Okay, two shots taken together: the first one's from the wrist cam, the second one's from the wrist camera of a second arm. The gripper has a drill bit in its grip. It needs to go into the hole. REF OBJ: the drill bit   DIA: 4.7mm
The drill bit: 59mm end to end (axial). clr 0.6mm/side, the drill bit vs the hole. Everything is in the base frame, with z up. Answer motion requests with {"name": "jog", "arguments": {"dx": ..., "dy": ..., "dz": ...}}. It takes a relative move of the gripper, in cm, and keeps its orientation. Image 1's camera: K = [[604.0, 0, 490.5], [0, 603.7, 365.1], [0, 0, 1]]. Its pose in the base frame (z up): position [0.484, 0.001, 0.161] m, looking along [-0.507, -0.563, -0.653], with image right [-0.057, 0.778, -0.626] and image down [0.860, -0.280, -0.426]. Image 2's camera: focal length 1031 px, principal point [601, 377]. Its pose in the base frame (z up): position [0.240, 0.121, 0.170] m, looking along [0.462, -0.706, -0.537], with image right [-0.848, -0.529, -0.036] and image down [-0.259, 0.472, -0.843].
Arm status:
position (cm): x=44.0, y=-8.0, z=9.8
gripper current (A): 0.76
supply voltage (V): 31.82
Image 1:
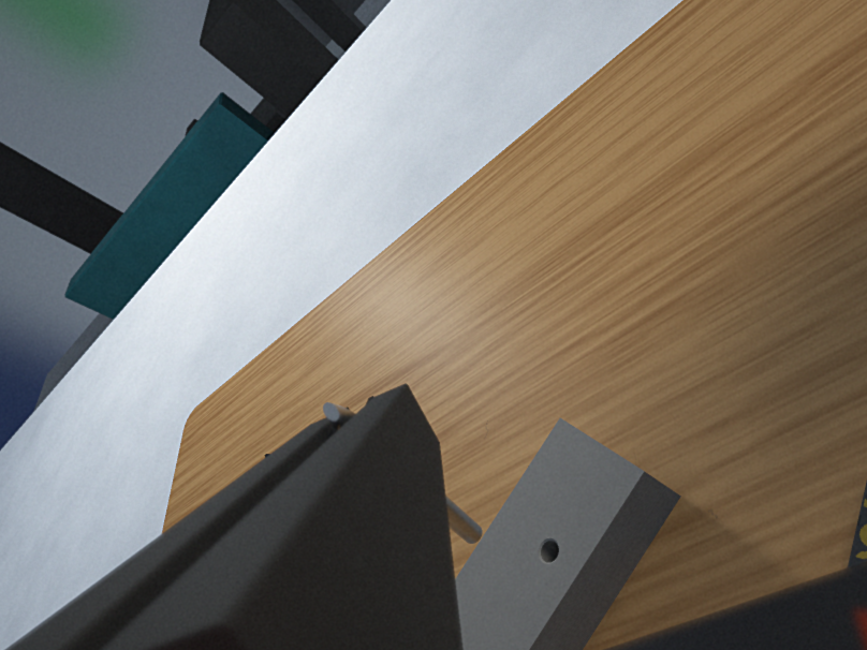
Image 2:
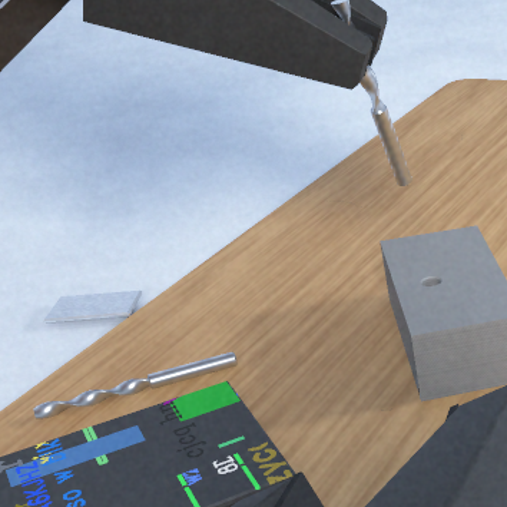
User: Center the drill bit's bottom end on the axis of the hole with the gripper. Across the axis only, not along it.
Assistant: {"name": "jog", "arguments": {"dx": -0.4, "dy": -0.1, "dz": 0.0}}
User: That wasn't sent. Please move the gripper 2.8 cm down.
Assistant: {"name": "jog", "arguments": {"dx": 0.0, "dy": 0.0, "dz": -2.8}}
